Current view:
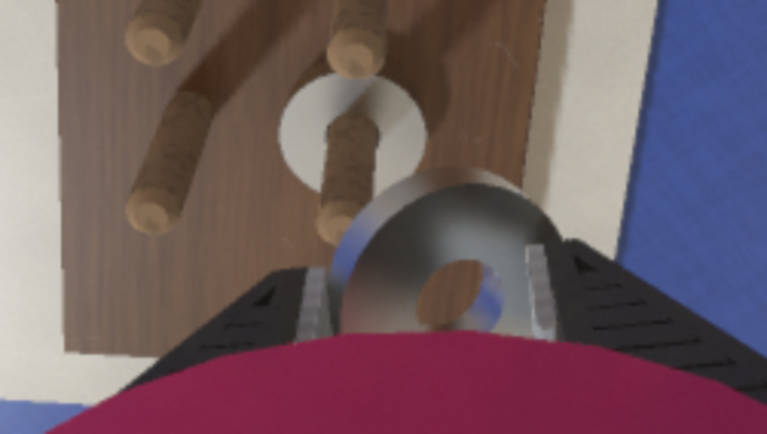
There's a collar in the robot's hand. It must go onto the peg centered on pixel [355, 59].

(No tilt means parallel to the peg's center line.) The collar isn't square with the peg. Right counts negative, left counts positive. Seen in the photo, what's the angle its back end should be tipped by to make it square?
18°
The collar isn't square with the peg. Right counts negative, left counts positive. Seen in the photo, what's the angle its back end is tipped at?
-18°
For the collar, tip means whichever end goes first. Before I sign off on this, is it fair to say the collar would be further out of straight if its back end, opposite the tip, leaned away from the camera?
No
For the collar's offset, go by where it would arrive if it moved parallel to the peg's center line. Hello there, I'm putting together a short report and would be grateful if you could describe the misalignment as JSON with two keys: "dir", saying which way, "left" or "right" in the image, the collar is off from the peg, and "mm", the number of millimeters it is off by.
{"dir": "right", "mm": 12}
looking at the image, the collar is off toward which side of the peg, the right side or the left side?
the right side
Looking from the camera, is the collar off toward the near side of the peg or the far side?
Far side
